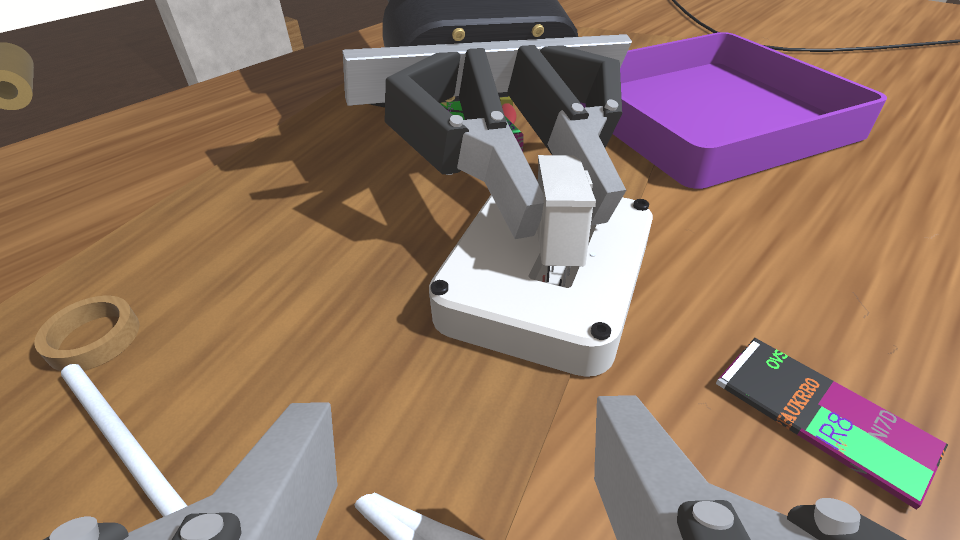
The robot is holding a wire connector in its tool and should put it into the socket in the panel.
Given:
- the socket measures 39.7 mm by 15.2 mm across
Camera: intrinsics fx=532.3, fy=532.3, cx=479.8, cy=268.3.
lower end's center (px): (558, 238)
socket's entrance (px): (564, 248)
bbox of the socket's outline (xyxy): [527, 214, 597, 288]
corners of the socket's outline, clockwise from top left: (559, 214), (597, 222), (570, 288), (527, 278)
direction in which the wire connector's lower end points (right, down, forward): [-0.01, 0.85, 0.52]
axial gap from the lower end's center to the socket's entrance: 3.7 mm
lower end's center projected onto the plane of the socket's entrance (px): (557, 246)

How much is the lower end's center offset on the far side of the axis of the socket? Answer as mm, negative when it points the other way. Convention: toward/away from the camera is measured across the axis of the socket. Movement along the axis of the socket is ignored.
0.7

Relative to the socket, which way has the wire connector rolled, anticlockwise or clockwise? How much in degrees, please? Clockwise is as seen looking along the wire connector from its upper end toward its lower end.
anticlockwise, 21°

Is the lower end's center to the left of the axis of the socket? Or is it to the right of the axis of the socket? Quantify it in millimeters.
left, 2.5 mm

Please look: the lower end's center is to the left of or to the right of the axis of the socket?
left

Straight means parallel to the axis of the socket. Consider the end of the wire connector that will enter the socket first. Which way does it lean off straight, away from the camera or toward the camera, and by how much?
Toward the camera, 10°

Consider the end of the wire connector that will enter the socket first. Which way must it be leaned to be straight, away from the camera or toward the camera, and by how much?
Away from the camera, 10°

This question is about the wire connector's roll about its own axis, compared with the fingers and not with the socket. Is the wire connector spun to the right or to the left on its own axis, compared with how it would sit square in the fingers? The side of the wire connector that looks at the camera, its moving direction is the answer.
left
